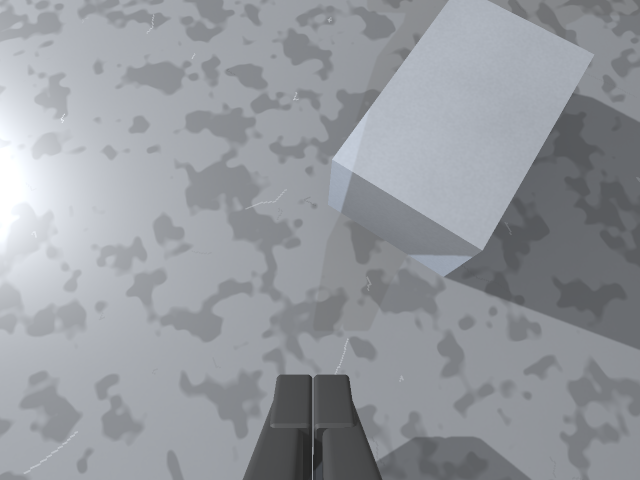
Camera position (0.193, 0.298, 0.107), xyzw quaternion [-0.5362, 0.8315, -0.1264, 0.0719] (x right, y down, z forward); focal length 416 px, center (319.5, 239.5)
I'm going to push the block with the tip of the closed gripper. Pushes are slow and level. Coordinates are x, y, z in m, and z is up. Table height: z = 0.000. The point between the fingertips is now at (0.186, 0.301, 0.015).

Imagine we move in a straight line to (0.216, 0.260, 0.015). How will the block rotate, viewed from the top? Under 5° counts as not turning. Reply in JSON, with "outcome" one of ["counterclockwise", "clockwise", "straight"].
{"outcome": "straight"}

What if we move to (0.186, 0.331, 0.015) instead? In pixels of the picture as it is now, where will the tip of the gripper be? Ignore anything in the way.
(173, 471)
